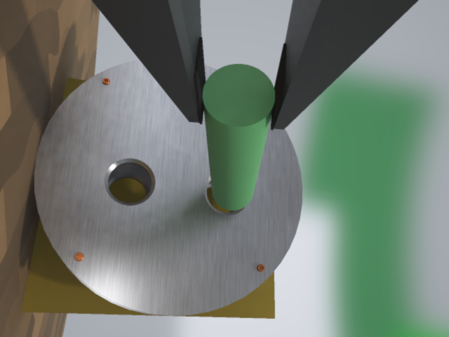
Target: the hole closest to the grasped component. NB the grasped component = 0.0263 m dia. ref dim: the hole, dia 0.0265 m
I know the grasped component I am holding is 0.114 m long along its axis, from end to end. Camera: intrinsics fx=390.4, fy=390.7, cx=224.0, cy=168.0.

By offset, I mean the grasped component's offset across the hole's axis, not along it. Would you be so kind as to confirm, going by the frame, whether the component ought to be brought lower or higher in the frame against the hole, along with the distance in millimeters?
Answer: Higher, 1.5 mm
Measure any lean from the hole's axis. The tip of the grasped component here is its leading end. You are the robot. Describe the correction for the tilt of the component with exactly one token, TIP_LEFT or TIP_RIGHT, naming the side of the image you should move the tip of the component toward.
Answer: TIP_LEFT
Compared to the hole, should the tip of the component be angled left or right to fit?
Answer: Left.
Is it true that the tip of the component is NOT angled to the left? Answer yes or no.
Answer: yes
